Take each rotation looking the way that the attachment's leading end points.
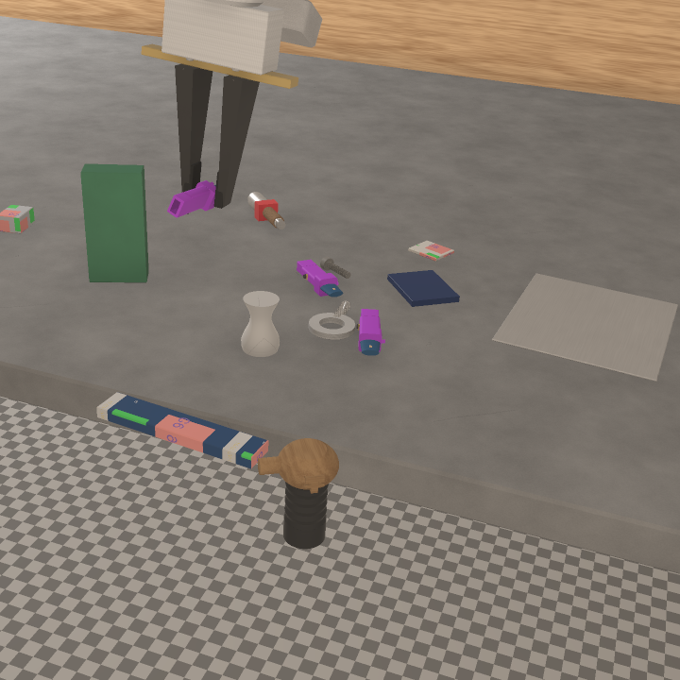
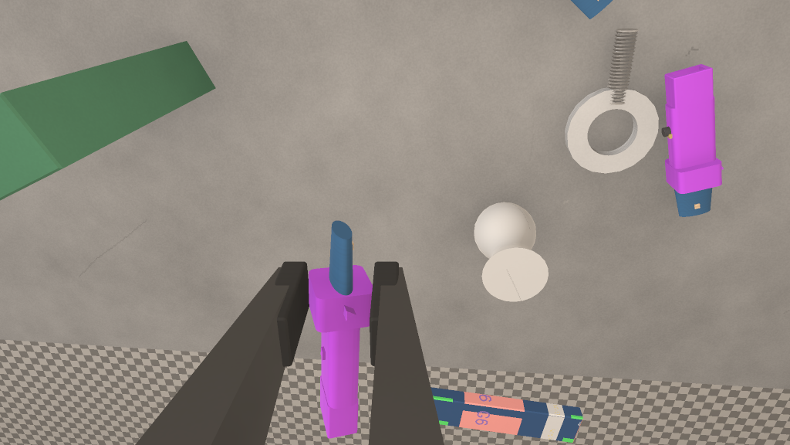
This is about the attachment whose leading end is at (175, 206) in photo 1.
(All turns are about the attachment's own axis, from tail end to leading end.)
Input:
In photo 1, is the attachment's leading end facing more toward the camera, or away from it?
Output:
toward
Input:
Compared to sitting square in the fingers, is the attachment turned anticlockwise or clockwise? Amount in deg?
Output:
18 deg anticlockwise
